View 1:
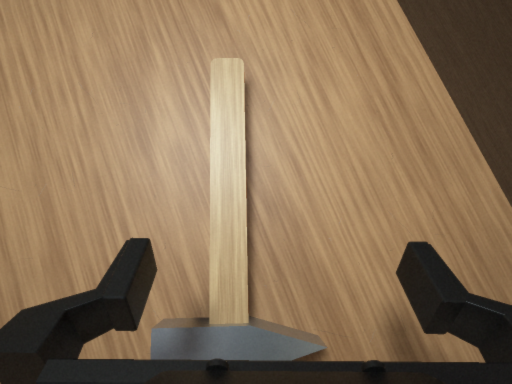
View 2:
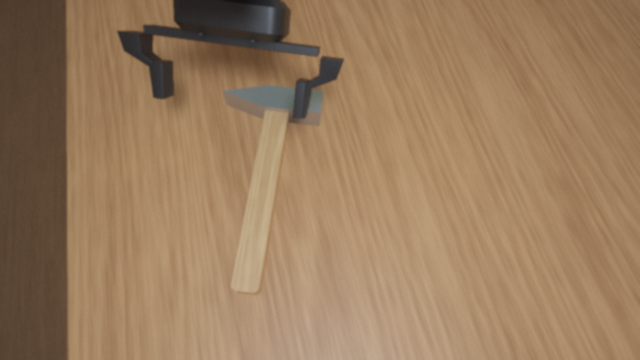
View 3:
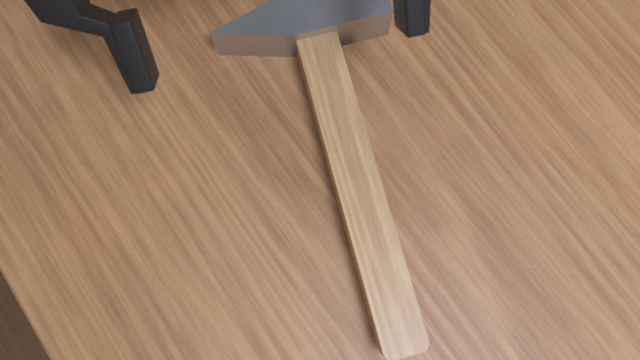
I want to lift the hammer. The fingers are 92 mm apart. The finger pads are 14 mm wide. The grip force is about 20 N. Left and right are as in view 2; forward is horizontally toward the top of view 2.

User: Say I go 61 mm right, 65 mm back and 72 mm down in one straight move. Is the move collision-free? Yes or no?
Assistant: No
